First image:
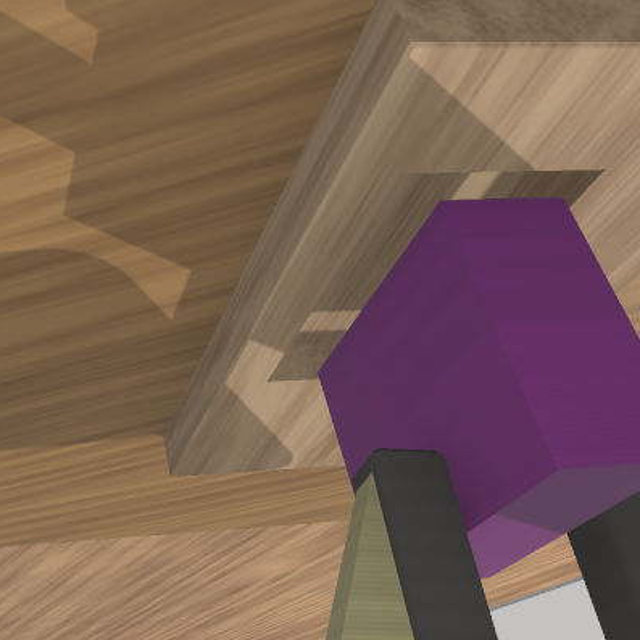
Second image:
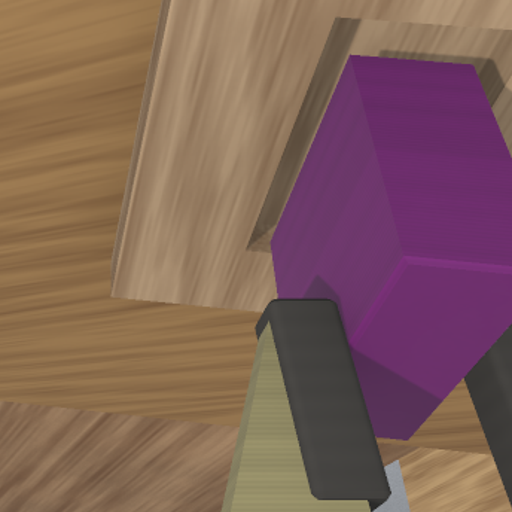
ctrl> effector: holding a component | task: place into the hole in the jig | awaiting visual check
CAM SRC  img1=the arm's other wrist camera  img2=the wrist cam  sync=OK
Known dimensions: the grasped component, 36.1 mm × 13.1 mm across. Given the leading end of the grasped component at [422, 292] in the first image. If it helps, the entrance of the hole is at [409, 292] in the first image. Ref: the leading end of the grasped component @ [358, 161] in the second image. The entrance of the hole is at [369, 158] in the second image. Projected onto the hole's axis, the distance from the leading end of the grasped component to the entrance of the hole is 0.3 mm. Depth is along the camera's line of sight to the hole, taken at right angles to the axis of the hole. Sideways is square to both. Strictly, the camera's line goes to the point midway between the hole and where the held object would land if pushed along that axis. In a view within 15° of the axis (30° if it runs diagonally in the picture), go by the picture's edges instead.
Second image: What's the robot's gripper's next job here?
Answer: It's lined up and straight, so guide it straight in.
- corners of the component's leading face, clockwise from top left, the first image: [440, 200], [554, 196], [409, 361], [321, 366]
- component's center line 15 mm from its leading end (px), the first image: [471, 415]
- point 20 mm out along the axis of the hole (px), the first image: [472, 461]
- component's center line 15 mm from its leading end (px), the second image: [383, 263]
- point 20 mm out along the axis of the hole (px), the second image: [407, 298]
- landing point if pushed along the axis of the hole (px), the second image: [357, 159]
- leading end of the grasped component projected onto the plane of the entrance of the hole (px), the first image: [421, 290]
